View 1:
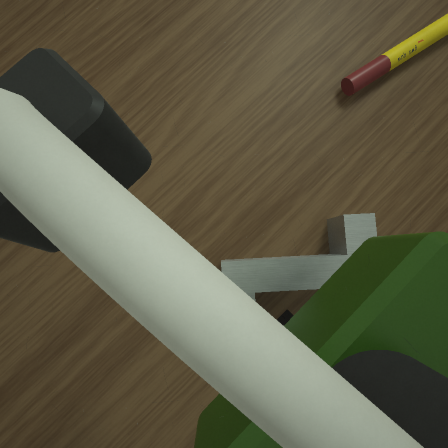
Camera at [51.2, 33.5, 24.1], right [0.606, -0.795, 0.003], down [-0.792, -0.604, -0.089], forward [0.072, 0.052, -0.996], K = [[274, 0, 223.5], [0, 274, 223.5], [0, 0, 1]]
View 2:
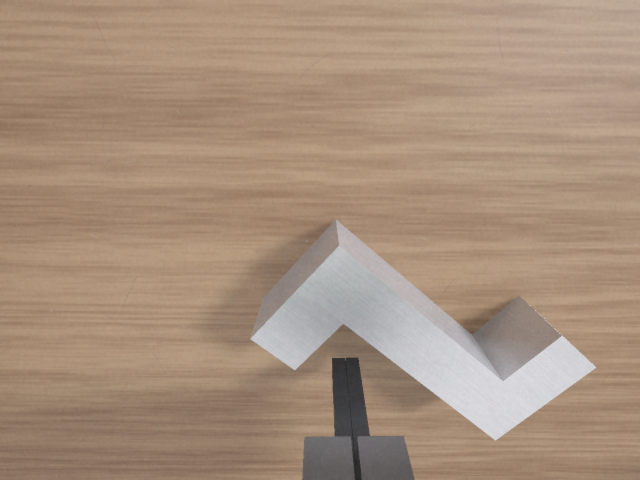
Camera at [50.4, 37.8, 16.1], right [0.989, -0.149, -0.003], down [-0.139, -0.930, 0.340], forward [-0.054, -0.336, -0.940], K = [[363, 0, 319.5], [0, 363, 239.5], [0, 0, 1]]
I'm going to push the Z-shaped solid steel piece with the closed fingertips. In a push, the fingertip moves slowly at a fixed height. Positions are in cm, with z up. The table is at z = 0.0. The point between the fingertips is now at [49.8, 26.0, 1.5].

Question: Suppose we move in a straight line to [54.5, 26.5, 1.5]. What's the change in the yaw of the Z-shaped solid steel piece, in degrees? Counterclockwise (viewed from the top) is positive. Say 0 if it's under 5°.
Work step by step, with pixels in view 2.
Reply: The push goes from [344, 365] to [442, 344].
In view 2, it goes mostly right.
The center of mass is at [415, 329].
The push's line passes below the center of mass.
Pushing right, below the center of mass, turns it counterclockwise.
Answer: 12
